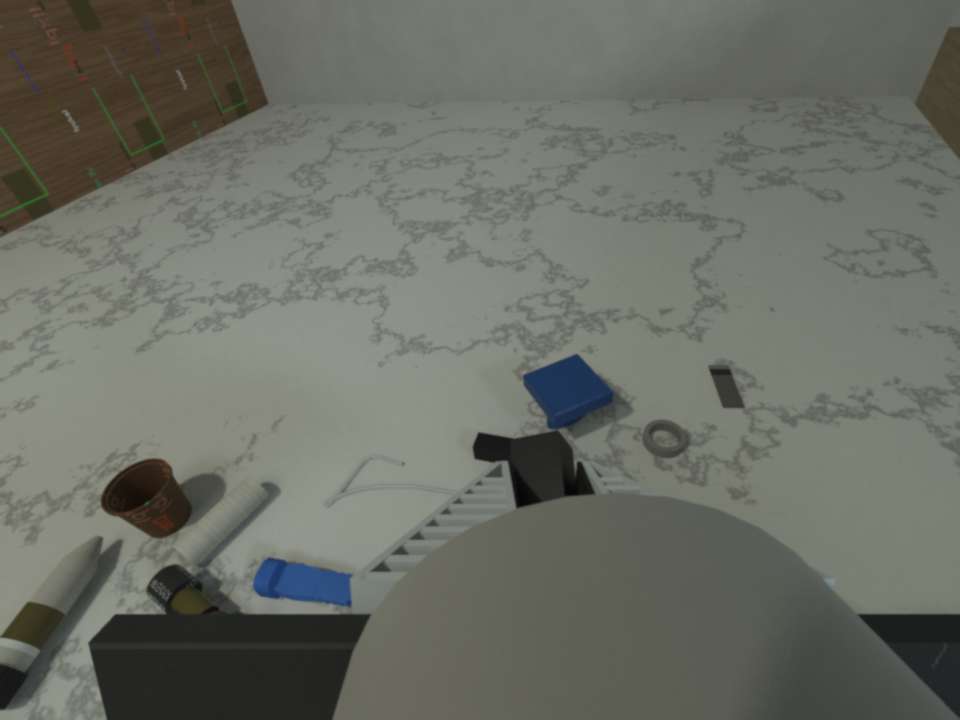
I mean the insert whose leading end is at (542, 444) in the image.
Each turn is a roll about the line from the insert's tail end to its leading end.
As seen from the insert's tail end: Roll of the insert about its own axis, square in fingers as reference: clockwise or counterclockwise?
Counterclockwise

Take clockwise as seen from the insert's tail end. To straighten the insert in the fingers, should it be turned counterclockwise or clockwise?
Clockwise
